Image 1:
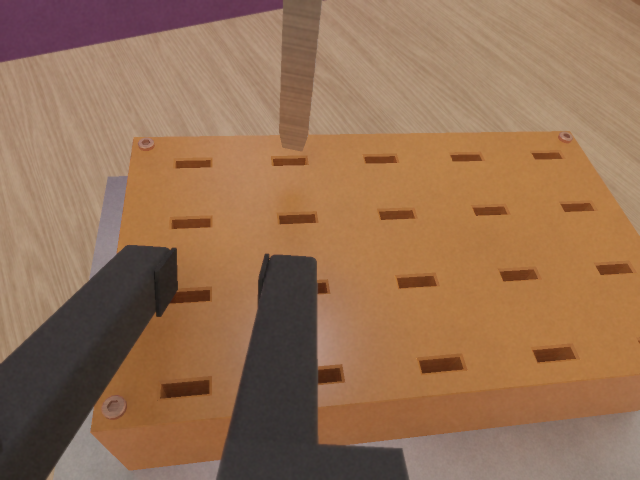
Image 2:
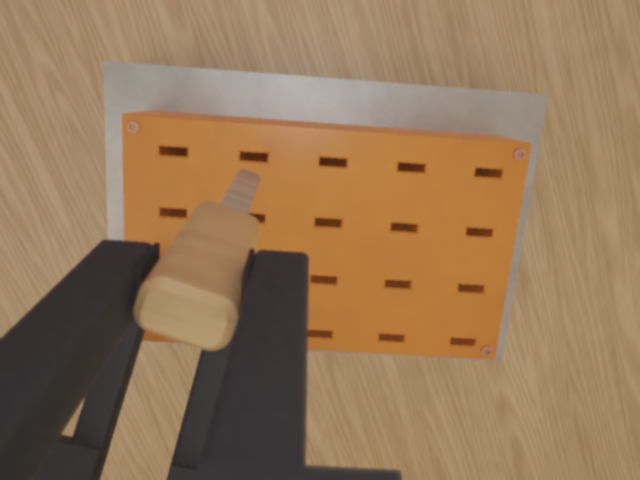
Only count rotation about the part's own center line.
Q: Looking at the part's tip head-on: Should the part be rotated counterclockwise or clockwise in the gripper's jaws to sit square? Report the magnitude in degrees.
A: 16.9° clockwise

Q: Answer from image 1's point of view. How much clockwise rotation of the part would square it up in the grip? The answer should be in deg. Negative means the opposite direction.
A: -16.9
